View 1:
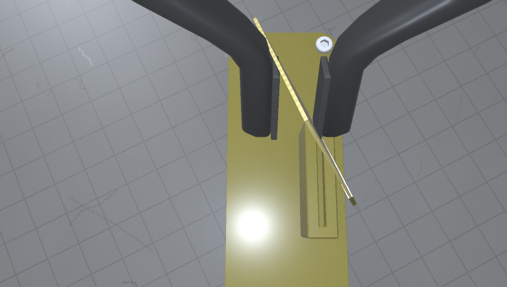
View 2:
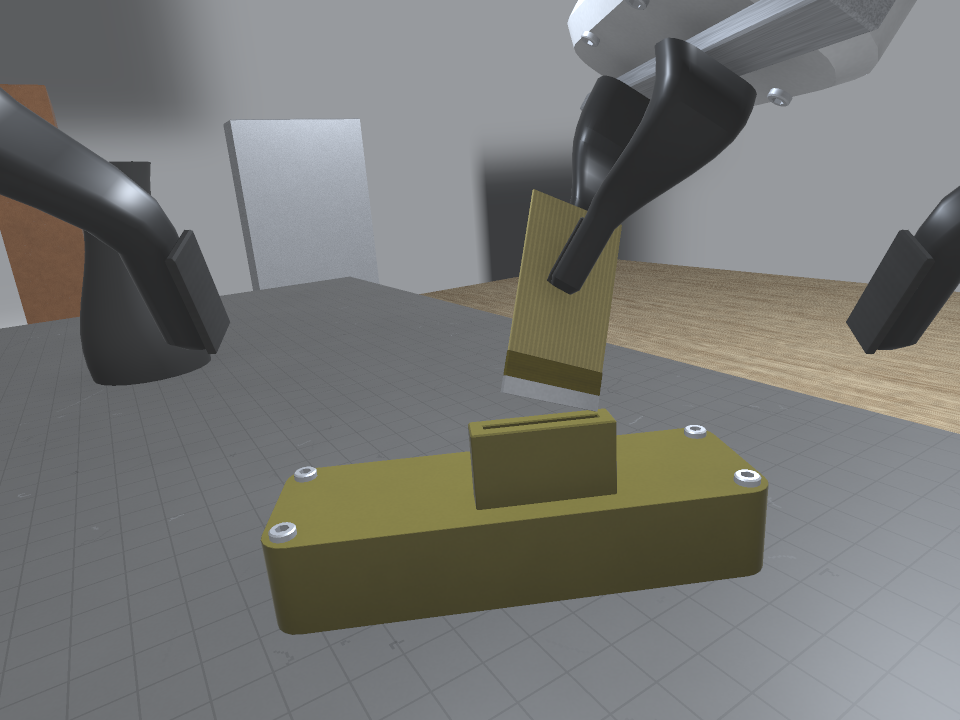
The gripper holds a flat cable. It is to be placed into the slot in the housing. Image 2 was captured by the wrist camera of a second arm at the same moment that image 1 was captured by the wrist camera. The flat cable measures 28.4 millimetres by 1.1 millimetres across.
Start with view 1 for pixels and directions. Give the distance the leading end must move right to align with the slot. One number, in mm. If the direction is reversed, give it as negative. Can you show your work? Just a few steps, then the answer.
Leading end at (335, 166), slot at (321, 176)
Gap along the axis ≈ 6.0 mm
Pushed straight in, it lands at (331, 169)
Its miss has a component of 10.7 px right
Scale that way ≈ 3.32 px/mm
Offset = 10.7 / 3.32 = 3.2 mm
So: -3.2
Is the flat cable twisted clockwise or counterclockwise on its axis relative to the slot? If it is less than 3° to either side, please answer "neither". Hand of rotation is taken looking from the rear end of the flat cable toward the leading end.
Counterclockwise
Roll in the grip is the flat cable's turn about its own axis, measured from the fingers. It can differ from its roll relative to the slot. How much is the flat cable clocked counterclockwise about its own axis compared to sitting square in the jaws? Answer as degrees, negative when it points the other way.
+19
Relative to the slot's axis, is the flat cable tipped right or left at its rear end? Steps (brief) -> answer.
Leading end at (335, 166)
30 mm back along its center line: (306, 115)
If it were straight, that would be at (362, 146)
The difference has a component of 51.0 px left
At about 4.53 px/mm, that's 51.0 / 4.53 = 11.3 mm
Its rear end leans asin(11.3 / 30) = 22° that way, so its leading end points right
So: Left
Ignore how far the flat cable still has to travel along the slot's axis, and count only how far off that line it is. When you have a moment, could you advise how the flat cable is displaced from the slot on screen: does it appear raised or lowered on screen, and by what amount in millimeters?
Raised, 2.1 mm
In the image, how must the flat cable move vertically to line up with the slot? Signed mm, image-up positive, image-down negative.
-2.1 mm
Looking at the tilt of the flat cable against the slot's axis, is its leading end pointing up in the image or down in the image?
Down
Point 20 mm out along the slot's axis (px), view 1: (333, 167)
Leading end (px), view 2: (551, 402)
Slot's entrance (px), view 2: (540, 421)
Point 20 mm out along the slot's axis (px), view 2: (537, 344)
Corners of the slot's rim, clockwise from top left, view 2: (482, 425), (596, 413), (598, 416), (483, 429)
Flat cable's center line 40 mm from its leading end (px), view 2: (573, 244)
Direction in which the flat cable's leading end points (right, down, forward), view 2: [-0.16, 0.98, -0.13]
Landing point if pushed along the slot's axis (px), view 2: (552, 425)
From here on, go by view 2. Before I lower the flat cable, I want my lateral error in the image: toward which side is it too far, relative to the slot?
The right.
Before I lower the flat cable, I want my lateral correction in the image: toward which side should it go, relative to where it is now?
The left.
